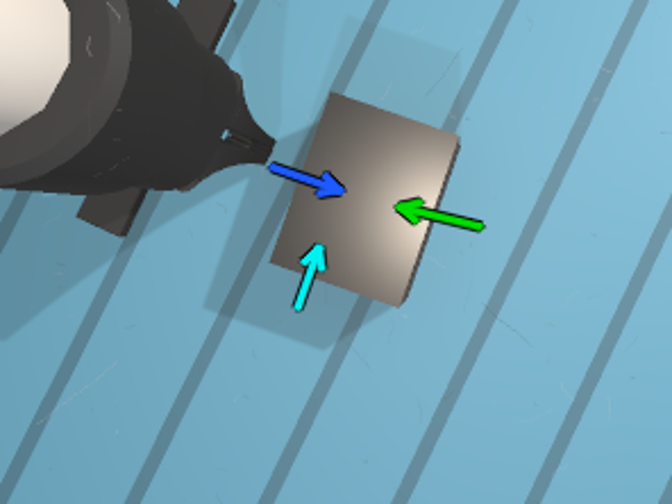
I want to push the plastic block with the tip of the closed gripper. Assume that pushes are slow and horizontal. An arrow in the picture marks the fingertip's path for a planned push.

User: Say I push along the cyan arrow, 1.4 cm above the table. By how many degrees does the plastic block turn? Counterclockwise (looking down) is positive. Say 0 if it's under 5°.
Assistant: -9
